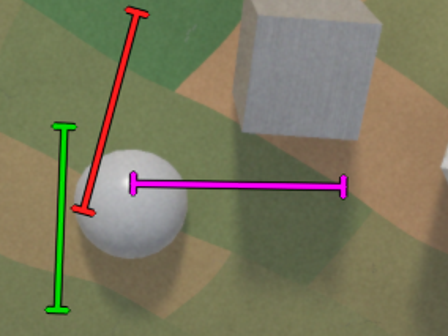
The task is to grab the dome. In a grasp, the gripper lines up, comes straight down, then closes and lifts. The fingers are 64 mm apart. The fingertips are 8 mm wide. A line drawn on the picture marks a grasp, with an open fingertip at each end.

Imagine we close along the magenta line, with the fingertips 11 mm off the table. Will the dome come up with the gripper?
No
